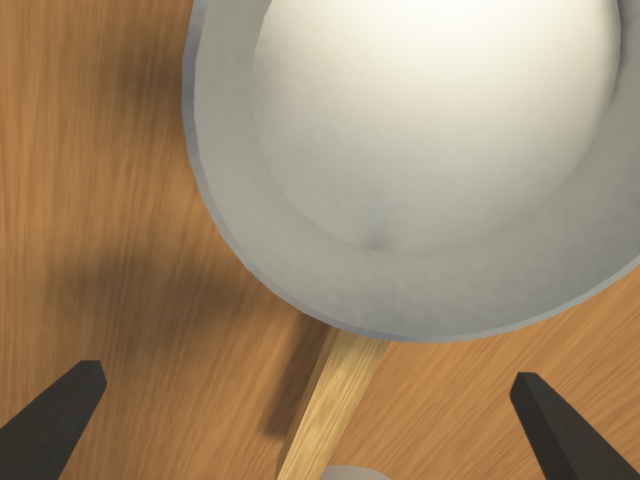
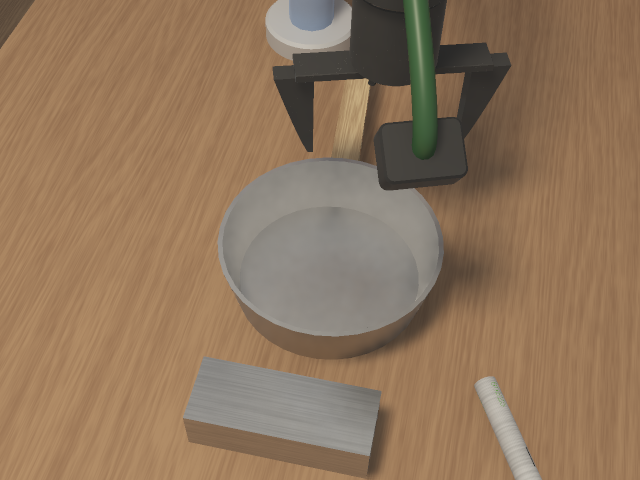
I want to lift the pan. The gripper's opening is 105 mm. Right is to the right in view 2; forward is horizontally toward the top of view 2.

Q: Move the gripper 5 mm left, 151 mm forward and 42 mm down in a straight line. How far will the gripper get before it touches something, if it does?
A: All the way
